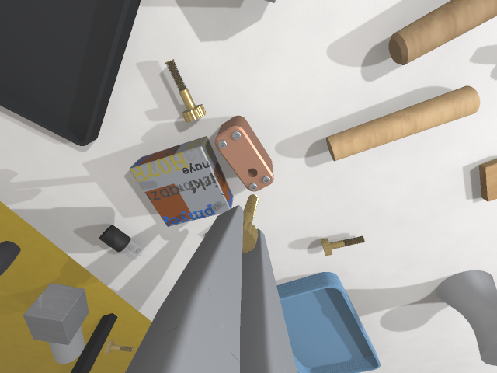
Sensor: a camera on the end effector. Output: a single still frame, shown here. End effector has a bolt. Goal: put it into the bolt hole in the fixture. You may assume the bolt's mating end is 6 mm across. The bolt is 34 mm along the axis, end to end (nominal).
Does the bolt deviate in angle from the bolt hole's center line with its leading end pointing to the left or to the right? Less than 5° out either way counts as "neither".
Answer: right

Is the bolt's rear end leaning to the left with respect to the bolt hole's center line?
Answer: yes

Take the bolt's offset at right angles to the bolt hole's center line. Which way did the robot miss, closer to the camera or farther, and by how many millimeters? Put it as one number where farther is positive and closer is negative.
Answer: +2.9 mm

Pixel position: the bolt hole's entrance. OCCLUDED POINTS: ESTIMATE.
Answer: [252, 172]

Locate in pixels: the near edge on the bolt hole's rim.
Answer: [252, 168]

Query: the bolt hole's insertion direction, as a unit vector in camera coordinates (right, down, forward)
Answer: [0.03, -0.52, 0.85]

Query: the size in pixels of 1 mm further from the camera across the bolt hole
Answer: 1.4

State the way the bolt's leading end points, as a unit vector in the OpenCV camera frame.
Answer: [0.20, -0.49, 0.85]

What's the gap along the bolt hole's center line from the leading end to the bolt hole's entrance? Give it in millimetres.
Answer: 24.7 mm

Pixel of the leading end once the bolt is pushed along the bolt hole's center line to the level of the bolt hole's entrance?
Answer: [254, 176]

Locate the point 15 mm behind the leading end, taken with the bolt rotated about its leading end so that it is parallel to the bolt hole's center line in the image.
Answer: [253, 215]

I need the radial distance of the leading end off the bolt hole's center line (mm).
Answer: 3.2 mm
